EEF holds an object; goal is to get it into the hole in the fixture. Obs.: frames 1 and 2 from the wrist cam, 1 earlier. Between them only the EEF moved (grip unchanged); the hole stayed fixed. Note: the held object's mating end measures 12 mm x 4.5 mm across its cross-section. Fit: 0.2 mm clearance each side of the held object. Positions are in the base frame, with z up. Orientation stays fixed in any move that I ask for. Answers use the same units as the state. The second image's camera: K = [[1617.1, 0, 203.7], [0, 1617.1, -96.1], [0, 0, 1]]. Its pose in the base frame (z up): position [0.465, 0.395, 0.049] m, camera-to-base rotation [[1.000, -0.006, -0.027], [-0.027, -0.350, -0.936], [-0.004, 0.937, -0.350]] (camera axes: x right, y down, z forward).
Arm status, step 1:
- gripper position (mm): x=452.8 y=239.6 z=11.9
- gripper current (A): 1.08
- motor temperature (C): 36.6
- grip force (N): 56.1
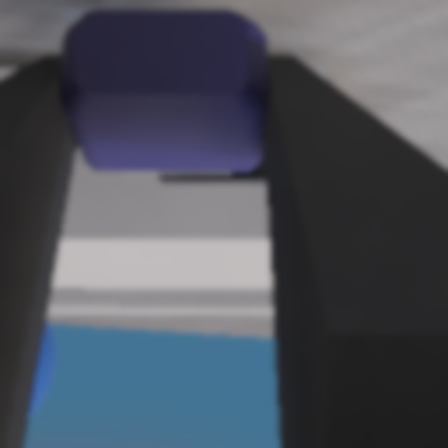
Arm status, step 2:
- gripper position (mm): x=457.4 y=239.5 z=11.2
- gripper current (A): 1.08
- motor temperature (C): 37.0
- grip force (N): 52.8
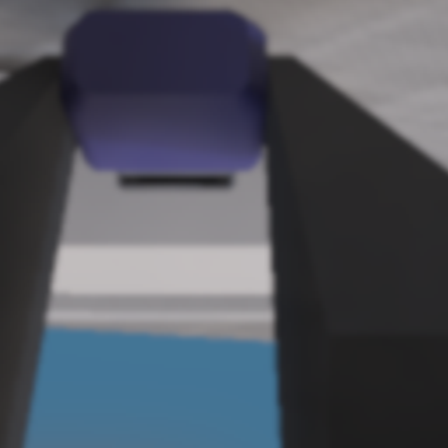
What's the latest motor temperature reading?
37.0 C
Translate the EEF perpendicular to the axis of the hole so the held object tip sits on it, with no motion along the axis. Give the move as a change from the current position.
x=-0.1 y=0.0 z=-0.1
